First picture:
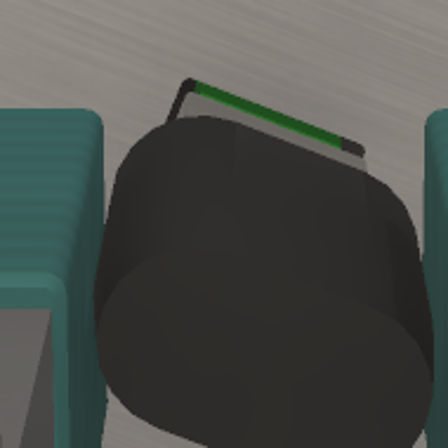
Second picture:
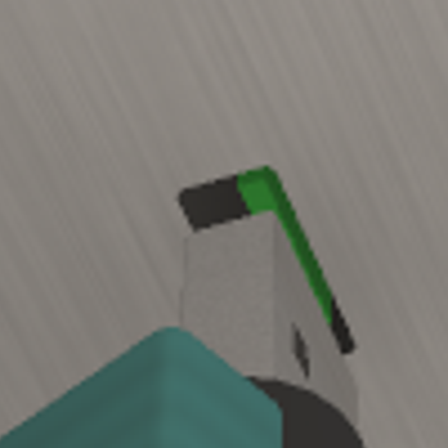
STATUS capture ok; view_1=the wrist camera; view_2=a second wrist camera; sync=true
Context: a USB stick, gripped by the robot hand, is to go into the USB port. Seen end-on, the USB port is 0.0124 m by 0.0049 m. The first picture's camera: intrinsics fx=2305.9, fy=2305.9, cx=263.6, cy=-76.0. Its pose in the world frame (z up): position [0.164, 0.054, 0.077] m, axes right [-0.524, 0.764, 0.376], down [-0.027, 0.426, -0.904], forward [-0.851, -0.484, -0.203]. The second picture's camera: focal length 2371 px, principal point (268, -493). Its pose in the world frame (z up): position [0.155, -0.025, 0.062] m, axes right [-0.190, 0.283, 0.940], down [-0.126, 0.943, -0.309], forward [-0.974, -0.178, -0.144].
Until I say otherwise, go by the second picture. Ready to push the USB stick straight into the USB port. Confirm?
Yes. It's lined up and straight, so push it straight in.
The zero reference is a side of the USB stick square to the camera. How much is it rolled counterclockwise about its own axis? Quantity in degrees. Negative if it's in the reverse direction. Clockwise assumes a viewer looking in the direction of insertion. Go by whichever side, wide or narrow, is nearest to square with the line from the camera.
20
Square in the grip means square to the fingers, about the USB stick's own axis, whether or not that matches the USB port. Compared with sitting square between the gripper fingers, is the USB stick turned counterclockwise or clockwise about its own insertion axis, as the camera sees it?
Clockwise
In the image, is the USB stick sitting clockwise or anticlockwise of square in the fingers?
clockwise
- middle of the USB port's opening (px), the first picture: (261, 145)
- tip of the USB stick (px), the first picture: (264, 156)
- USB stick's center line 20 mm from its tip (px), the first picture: (264, 275)
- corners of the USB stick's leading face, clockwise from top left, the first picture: (188, 89), (367, 158), (339, 222), (161, 153)
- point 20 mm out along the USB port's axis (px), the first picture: (261, 260)
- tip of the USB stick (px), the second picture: (272, 310)
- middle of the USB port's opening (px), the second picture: (268, 273)
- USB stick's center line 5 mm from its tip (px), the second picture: (272, 392)
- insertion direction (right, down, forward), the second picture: [0.00, -0.43, 0.90]
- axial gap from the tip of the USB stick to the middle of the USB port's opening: 2.4 mm
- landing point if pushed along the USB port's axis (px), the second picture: (272, 273)
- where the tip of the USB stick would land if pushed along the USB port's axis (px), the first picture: (264, 144)
